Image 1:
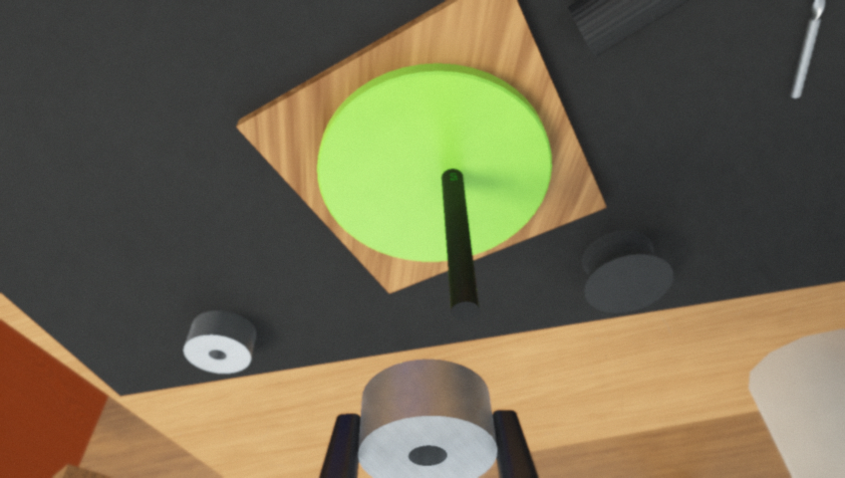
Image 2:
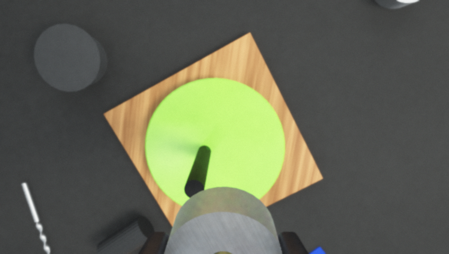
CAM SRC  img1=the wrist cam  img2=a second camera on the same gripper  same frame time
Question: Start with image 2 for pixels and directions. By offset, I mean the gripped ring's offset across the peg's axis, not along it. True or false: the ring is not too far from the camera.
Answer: False
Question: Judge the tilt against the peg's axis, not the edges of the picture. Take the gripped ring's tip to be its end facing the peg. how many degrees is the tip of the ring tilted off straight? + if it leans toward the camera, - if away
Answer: +4°
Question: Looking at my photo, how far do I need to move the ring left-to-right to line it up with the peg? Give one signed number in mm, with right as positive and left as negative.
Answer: -11.7 mm
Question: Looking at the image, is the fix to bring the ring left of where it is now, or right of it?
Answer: The fix is to bring it left.
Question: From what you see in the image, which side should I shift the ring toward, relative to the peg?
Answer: The left
